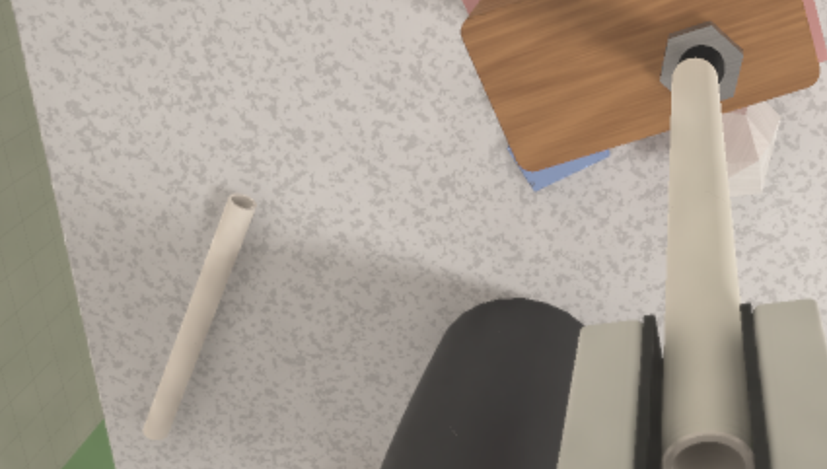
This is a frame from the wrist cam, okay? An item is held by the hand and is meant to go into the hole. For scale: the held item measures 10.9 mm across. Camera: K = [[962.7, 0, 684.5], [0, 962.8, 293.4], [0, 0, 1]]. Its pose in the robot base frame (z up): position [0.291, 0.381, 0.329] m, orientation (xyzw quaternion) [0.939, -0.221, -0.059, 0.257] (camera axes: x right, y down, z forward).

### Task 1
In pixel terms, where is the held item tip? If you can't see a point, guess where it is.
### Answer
(694, 80)

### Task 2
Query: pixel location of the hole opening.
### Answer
(701, 68)

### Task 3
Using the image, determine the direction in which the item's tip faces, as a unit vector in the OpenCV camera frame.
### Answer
[0.00, -0.51, 0.86]

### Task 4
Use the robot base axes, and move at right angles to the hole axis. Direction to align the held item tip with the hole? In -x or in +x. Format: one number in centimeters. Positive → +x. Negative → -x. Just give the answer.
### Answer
0.16

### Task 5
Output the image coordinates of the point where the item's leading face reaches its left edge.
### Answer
(671, 81)

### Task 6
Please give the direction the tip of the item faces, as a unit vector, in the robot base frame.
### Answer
[0.00, 0.00, -1.00]

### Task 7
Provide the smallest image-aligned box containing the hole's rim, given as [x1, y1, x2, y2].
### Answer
[677, 45, 725, 91]

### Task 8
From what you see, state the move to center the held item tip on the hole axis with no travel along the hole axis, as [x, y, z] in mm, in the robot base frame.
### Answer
[1.6, -0.5, 0.0]

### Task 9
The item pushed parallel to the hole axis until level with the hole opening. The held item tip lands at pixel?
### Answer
(694, 69)

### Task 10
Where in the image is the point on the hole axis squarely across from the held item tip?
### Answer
(702, 79)

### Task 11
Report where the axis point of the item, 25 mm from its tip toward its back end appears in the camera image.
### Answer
(696, 117)

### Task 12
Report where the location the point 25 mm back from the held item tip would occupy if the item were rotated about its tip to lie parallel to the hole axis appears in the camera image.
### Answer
(696, 117)

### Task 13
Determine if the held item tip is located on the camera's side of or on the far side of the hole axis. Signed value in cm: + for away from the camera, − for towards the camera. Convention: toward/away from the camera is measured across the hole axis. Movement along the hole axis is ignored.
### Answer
0.02
